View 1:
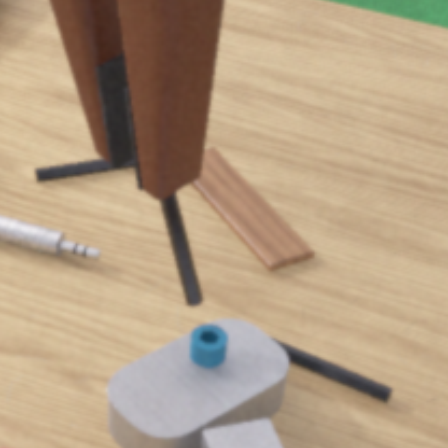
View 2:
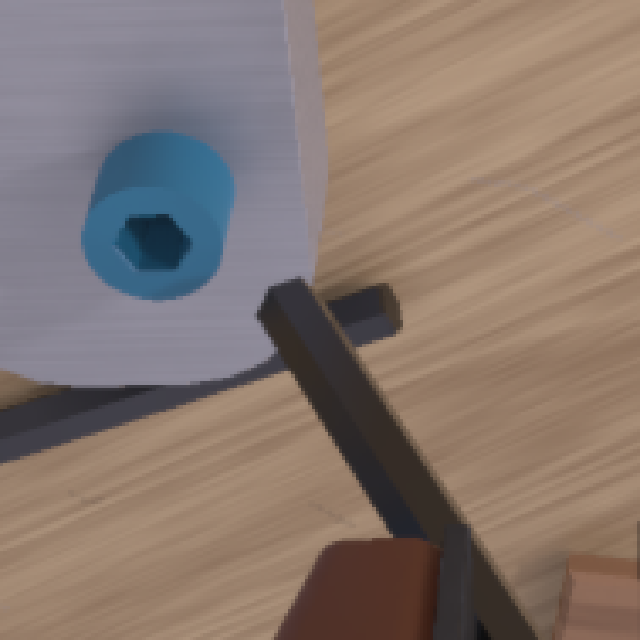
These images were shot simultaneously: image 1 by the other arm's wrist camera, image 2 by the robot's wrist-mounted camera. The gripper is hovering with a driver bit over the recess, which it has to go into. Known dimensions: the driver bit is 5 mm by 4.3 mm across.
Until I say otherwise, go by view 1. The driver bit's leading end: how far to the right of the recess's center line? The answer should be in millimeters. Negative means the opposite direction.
-5
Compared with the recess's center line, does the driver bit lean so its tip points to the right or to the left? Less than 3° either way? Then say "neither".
Right
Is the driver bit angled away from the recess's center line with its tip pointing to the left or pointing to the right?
Right
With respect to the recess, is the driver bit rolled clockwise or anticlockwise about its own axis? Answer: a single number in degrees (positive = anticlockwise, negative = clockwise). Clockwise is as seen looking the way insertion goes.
0
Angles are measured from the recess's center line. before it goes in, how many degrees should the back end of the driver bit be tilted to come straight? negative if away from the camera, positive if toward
+21°
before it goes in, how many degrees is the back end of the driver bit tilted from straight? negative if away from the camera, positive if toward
-21°
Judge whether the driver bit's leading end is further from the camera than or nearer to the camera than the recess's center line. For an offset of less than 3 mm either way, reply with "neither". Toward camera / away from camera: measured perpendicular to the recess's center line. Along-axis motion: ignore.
Further
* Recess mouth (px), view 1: (209, 336)
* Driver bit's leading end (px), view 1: (195, 303)
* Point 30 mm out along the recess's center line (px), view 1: (216, 249)
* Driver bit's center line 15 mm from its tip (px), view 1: (182, 253)
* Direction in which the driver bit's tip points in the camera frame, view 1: [0.26, 0.85, 0.46]
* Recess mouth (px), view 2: (152, 244)
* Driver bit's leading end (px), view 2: (285, 302)
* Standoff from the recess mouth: 3 mm
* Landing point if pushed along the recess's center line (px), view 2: (290, 273)
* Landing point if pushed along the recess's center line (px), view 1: (194, 313)
